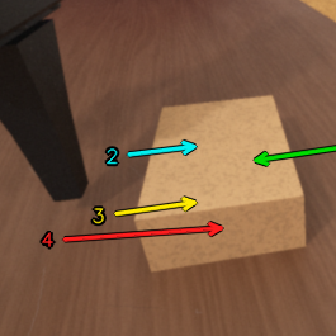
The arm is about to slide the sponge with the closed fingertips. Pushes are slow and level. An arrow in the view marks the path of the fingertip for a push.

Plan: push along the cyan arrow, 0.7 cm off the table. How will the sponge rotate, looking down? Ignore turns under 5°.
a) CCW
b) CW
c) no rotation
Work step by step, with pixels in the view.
The push goes from (129, 154) to (194, 146).
In the view, it goes mostly right.
The center of mass is at (223, 166). Projected to the push's height, it's at (225, 176).
The push's line passes above the center of mass.
Pushing right, above the center of mass, turns it clockwise.
Answer: b
